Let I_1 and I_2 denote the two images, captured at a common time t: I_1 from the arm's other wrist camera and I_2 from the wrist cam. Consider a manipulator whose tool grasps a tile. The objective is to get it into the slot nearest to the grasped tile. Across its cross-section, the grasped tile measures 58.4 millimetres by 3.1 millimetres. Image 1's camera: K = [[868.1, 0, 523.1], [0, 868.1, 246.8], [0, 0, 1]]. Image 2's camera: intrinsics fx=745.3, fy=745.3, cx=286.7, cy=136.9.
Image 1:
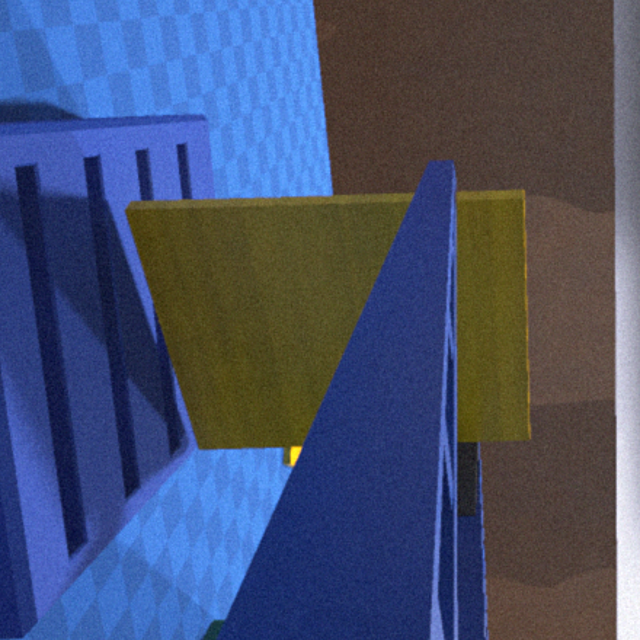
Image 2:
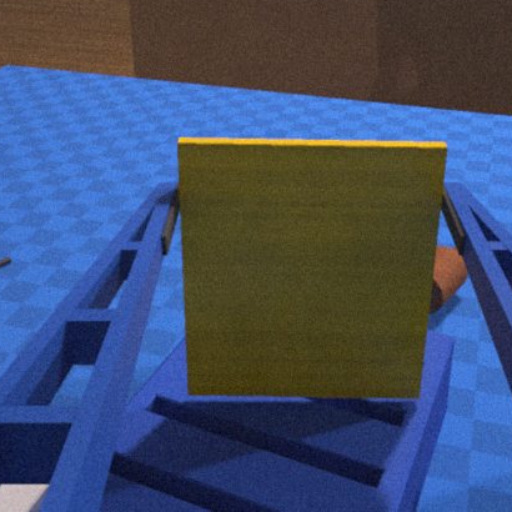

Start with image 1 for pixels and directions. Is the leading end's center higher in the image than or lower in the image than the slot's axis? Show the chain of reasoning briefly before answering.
Leading end at (166, 336), slot at (159, 304)
Gap along the axis ≈ 2.5 mm
Pushed straight in, it lands at (153, 336)
Its miss has a component of 32.6 px down in the image
Scale that way ≈ 5.14 px/mm
Offset = 32.6 / 5.14 = 6.3 mm
Final answer: Lower

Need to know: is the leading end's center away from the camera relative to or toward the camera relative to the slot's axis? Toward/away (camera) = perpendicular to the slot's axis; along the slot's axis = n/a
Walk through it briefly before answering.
Image 1: leading end at (166, 336), slot at (159, 304)
Image 2: leading end at (303, 393), slot at (289, 384)
Let g be the gap along the axis, d the offset away from image 1's camera, and s the offset downward in image 1
s ≈ 6.3 mm
In image 1 it looks 1.2 mm out along the axis: 0.92 g + 0.39 d - 0.01 s = 1.2
In image 2 it looks 3.5 mm across the axis (right is positive): 0.59 d + 0.81 s = 3.5
Solving: g = 2.5 mm, d = -2.7 mm
Final answer: Toward

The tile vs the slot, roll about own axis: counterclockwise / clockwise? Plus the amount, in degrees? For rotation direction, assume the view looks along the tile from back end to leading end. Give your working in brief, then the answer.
Across its leading end, its midline runs from (126, 205) to (200, 445)
Matched to the slot, that would run from (151, 185) to (181, 478)
So it's rolled about 23° counterclockwise
Final answer: 23° counterclockwise

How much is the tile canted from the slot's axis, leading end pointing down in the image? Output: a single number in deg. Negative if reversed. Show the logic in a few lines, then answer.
Leading end at (166, 336)
50 mm back along its center line: (425, 328)
If it were straight, that would be at (425, 326)
The difference has a component of 2.3 px down in the image
At about 5.19 px/mm, that's 2.3 / 5.19 = 0.4 mm
Its back end leans asin(0.4 / 50) = 0° that way
Final answer: 0

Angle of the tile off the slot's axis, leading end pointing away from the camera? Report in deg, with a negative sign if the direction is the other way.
0

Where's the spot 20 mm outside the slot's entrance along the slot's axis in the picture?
(260, 300)

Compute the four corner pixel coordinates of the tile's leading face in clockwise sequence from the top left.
(129, 201), (202, 439), (198, 450), (123, 209)

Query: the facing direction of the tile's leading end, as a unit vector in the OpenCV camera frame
[-1.00, 0.03, -0.01]

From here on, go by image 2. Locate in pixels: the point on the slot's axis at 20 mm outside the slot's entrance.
(290, 322)

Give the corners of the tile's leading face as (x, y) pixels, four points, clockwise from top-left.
(189, 387), (417, 390), (419, 399), (187, 396)

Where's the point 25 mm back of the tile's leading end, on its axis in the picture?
(306, 312)

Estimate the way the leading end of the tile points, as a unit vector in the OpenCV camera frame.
[-0.02, 0.92, 0.39]

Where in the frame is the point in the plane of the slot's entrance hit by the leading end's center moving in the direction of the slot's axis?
(303, 401)
